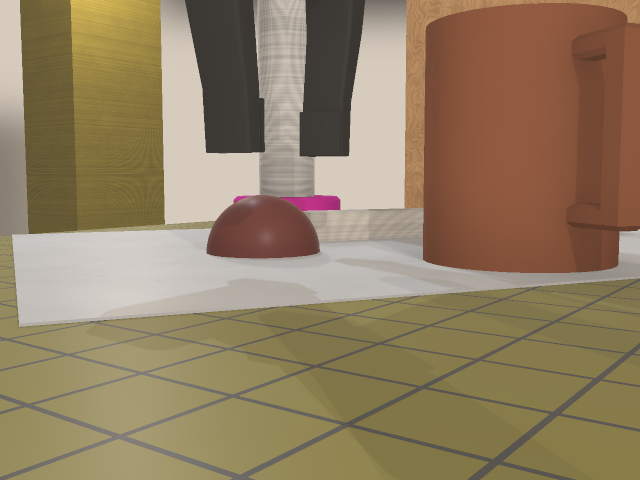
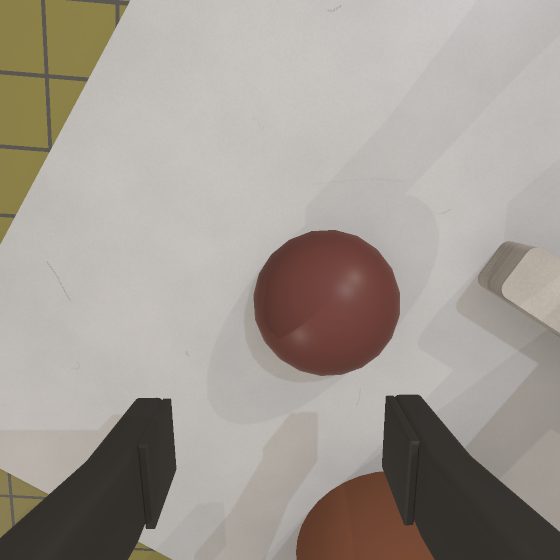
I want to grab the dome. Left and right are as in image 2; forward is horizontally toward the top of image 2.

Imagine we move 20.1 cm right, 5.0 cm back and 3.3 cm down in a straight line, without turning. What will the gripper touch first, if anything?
The hammer
